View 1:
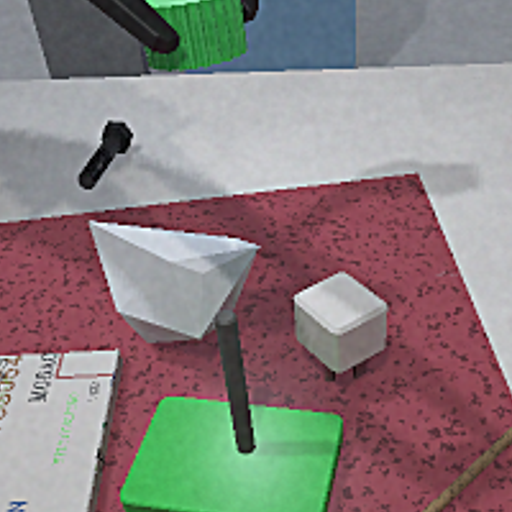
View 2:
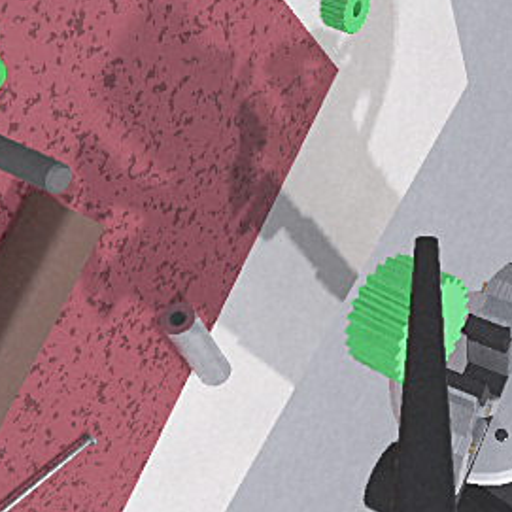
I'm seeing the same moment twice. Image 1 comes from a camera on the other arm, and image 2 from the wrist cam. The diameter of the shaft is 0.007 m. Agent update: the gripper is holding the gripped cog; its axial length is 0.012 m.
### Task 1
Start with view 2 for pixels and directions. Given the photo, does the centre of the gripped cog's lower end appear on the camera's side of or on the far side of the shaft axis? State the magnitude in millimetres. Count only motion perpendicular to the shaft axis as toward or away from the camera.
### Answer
Far side, 3.4 mm
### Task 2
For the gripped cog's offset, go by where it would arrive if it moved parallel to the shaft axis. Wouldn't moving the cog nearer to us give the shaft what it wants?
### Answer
Yes
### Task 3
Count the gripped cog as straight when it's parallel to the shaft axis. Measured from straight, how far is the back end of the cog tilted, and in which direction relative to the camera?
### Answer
11°, toward the camera
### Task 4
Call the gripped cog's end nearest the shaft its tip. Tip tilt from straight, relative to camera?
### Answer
11° away from the camera.
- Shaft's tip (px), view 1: x=225, y=315
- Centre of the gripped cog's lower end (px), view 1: x=198, y=57
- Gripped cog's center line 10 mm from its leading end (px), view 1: x=189, y=6
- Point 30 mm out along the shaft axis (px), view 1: x=211, y=230
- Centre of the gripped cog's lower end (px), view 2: x=383, y=308
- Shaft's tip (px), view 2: x=61, y=179
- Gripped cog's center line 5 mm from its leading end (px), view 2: x=403, y=318
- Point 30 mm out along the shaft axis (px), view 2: x=173, y=231
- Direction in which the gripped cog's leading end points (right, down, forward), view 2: [-0.81, -0.38, 0.44]
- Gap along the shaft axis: 76.9 mm
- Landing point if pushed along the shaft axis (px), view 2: x=77, y=170
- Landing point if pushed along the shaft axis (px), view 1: x=236, y=321
